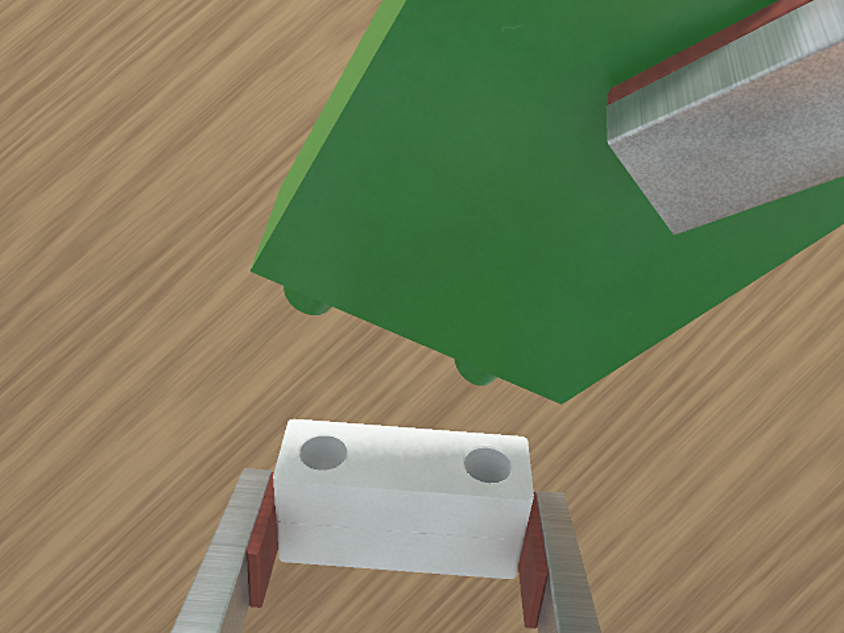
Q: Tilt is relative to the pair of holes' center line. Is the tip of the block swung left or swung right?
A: It's swung left.
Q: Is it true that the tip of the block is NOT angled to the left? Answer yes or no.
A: no
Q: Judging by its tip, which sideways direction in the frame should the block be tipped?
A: Right
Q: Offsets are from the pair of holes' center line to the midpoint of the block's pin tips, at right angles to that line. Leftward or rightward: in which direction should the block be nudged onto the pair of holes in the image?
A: Rightward
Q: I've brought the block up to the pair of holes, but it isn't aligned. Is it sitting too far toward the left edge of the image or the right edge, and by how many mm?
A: The left edge, 3.6 mm
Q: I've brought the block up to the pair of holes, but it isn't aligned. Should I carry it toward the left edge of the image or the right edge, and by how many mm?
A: The right edge, 3.6 mm
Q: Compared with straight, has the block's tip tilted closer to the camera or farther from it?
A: Farther from the camera.
